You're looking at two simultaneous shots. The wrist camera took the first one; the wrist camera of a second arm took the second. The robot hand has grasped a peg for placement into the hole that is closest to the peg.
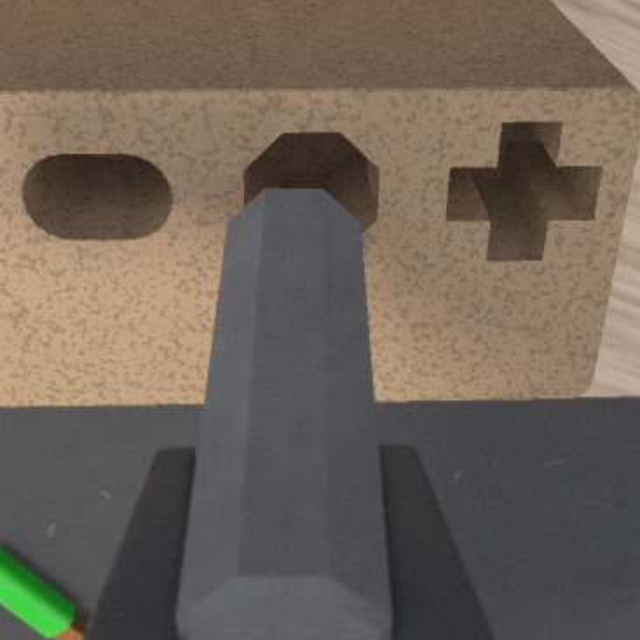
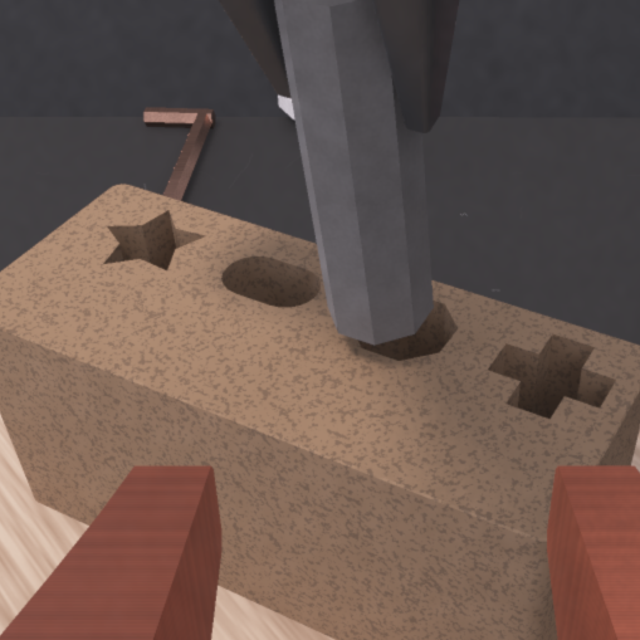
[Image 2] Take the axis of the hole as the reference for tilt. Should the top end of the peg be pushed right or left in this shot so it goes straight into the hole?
Right.
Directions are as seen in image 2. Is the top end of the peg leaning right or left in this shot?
Left.
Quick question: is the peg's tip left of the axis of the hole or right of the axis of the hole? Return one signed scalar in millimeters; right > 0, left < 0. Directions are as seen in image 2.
-5
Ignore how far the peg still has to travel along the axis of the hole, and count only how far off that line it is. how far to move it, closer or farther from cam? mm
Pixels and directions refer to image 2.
farther, 3 mm
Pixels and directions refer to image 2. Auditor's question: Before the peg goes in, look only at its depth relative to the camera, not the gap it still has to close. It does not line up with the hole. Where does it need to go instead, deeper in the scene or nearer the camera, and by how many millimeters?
Deeper in the scene, 3 mm
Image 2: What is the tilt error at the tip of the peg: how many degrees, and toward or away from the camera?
4° away from the camera
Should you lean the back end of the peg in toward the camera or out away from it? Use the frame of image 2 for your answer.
away
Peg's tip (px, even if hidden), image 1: (294, 241)
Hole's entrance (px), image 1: (311, 196)
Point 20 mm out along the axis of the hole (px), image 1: (315, 254)
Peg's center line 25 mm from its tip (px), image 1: (291, 339)
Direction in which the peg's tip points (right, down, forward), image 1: [0.00, -0.60, 0.80]
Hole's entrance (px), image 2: (404, 325)
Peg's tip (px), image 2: (380, 311)
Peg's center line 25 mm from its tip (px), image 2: (369, 216)
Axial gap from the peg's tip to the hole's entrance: 6 mm
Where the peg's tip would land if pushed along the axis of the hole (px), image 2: (381, 334)
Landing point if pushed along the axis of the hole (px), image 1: (293, 223)
